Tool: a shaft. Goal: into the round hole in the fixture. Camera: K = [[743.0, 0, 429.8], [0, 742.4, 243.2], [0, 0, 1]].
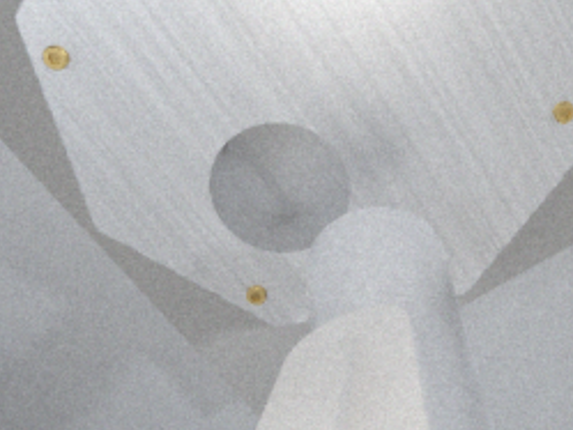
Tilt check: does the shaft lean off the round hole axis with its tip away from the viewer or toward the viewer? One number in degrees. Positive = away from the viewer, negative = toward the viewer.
-8
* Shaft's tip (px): (376, 265)
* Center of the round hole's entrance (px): (280, 190)
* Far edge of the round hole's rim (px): (275, 252)
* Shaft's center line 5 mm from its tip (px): (379, 282)
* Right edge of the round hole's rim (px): (350, 199)
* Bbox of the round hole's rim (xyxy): [209, 122, 350, 252]
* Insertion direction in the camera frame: [-0.08, -0.43, 0.90]
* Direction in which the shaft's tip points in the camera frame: [-0.15, -0.57, 0.81]
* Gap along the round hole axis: 30 mm
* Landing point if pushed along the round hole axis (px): (374, 201)
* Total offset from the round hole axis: 19 mm
